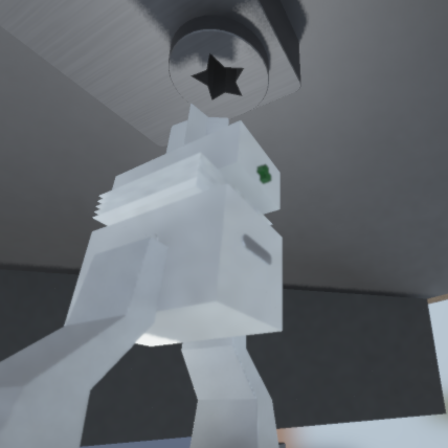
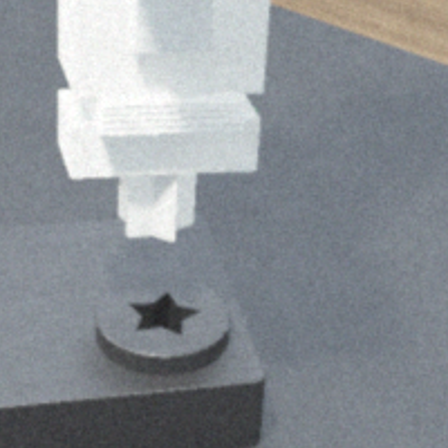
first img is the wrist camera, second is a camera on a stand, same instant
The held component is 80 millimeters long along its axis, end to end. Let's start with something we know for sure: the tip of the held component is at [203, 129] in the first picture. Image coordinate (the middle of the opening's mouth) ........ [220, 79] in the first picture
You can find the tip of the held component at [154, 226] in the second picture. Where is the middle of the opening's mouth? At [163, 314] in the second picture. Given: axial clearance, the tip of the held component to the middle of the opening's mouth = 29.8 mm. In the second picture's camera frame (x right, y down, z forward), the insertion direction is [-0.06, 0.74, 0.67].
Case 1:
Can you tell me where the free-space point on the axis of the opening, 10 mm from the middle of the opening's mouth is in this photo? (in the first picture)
[219, 97]
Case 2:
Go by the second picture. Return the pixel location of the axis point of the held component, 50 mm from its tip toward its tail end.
[159, 69]
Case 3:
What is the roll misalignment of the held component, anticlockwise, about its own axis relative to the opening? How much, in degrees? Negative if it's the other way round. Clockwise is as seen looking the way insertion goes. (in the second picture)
0
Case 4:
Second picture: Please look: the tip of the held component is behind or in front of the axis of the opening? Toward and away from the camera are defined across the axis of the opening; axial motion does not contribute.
behind
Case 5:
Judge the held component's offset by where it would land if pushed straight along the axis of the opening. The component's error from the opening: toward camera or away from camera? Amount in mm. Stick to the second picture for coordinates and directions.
Away from camera, 4.9 mm.
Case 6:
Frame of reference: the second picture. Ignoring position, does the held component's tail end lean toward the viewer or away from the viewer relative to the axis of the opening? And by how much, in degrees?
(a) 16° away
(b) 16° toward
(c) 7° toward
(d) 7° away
d
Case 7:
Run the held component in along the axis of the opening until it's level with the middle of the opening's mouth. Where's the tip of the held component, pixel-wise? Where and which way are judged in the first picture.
[207, 72]
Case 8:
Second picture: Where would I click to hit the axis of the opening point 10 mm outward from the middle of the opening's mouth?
[163, 288]
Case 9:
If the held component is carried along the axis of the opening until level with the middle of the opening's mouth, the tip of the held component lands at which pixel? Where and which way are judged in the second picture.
[152, 305]
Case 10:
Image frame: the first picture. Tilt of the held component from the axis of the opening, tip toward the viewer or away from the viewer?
away
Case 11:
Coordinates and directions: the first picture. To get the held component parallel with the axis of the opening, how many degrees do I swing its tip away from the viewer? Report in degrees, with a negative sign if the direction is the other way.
-6
